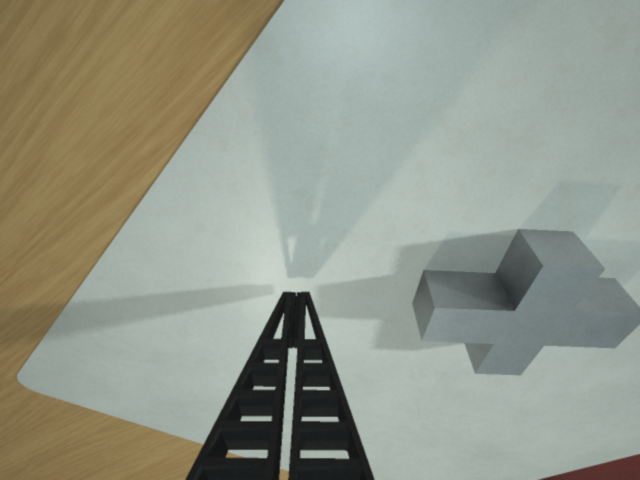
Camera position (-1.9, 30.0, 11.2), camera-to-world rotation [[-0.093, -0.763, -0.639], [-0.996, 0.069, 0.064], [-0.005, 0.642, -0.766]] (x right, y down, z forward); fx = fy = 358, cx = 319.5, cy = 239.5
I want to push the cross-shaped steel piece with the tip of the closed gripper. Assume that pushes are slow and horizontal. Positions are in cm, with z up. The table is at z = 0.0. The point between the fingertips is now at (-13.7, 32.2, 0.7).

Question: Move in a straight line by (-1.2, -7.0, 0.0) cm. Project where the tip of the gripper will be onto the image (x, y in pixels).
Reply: (456, 304)

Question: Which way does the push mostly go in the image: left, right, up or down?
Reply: right

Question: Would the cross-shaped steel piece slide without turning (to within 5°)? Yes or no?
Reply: Yes

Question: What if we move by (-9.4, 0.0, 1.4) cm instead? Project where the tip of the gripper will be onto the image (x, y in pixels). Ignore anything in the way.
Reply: (317, 423)

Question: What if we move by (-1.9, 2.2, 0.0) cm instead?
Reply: (255, 325)
